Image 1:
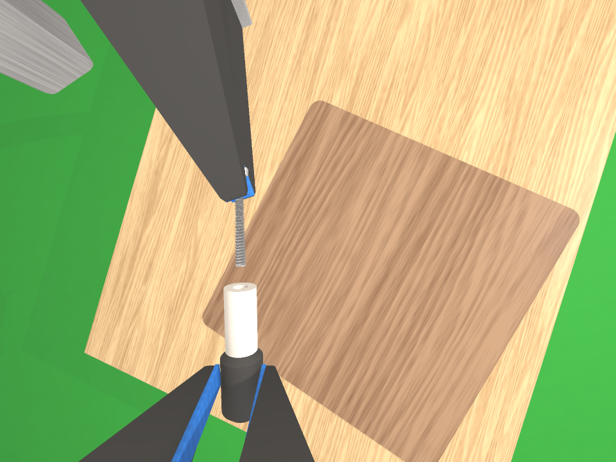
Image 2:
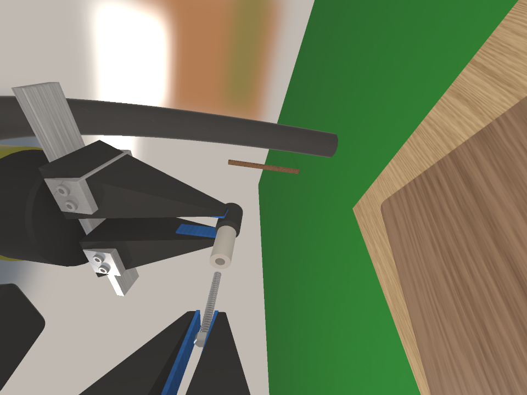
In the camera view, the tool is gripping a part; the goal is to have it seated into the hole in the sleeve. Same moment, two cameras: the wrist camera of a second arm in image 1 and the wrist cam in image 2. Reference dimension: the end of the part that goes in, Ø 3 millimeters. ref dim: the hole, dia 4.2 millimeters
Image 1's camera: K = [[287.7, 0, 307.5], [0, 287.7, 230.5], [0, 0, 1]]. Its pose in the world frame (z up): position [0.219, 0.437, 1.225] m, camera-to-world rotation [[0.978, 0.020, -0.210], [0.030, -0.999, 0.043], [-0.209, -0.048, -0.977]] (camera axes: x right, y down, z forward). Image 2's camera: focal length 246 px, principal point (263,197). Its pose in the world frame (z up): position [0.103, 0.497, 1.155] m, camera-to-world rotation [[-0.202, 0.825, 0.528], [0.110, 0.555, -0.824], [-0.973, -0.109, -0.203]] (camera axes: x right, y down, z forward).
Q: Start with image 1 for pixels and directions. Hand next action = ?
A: It's lined up and straight, so slide it straight in.
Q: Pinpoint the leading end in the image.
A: (240,265)
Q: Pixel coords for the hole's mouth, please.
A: (240,286)
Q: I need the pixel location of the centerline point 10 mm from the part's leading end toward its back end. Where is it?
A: (239,230)
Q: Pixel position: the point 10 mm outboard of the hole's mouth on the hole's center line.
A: (239,252)
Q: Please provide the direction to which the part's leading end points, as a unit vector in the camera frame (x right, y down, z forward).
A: [0.00, 1.00, 0.09]
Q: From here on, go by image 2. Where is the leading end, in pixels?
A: (217,273)
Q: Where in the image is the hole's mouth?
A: (220,261)
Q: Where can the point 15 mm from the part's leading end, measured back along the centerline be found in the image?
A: (210,307)
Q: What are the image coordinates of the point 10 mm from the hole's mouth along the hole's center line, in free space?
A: (215,281)
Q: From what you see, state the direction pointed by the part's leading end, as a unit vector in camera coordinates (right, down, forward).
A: [0.03, -0.53, 0.85]
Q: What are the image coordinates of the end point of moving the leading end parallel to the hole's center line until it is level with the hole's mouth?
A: (220,262)
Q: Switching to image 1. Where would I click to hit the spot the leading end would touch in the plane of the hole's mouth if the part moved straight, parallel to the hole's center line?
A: (241,286)
